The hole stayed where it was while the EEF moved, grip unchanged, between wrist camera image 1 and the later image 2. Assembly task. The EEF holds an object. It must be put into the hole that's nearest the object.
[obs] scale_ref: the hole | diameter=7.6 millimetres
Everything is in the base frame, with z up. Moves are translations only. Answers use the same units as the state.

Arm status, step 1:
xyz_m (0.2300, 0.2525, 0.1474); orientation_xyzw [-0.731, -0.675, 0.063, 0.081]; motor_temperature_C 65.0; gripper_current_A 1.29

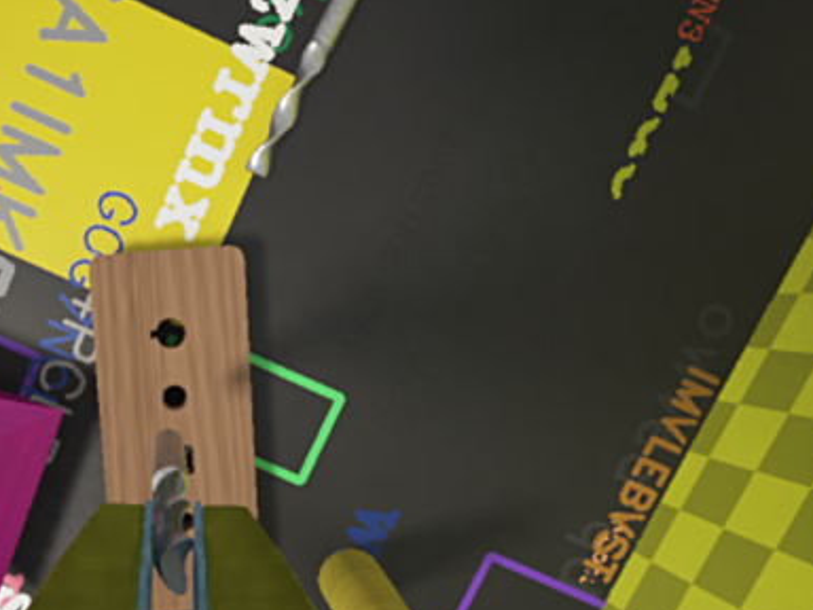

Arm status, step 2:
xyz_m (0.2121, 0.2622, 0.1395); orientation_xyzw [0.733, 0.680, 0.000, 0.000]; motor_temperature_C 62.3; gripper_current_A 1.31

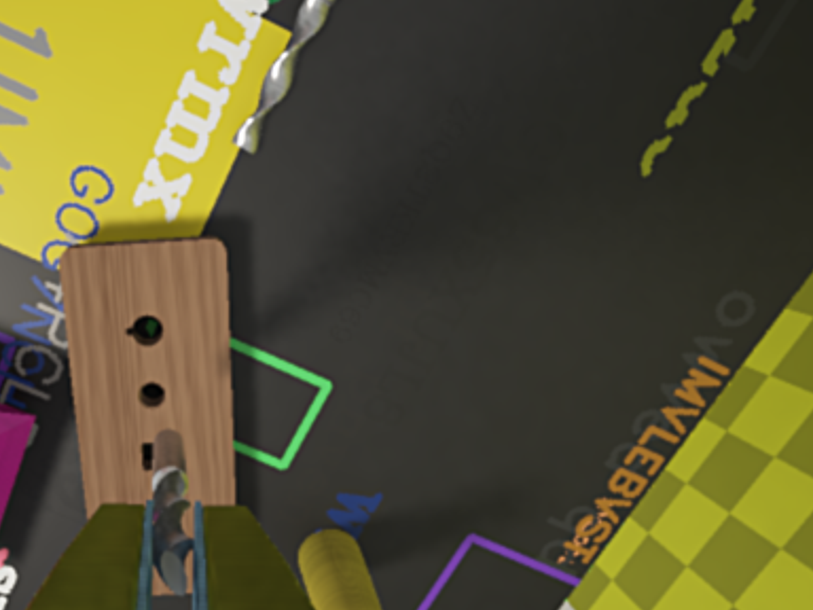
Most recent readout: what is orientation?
[0.733, 0.680, 0.000, 0.000]
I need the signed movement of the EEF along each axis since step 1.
(-0.0179, 0.0097, -0.0079)
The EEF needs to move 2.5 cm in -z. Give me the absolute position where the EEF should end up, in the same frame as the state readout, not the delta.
(0.2121, 0.2622, 0.1145)
